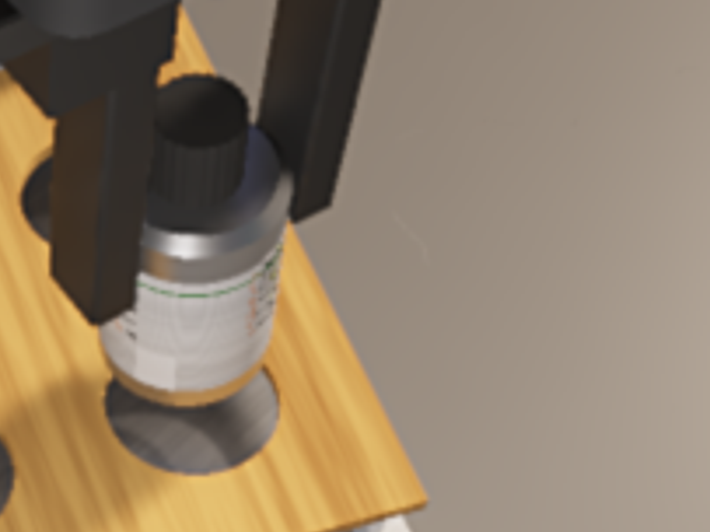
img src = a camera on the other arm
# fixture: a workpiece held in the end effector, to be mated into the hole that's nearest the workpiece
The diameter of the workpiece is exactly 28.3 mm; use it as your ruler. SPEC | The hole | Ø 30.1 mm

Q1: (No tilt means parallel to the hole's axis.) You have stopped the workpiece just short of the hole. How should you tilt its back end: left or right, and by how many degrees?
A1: Right, 2.2°
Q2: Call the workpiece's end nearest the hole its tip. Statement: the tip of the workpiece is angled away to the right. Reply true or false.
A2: true
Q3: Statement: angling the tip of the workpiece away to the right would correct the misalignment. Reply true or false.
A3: false
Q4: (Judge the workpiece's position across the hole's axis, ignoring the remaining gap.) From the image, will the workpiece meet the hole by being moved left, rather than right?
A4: No
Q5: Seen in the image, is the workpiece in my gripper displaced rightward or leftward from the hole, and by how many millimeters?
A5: Leftward, 2.9 mm
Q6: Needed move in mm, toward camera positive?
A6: 3.9 mm
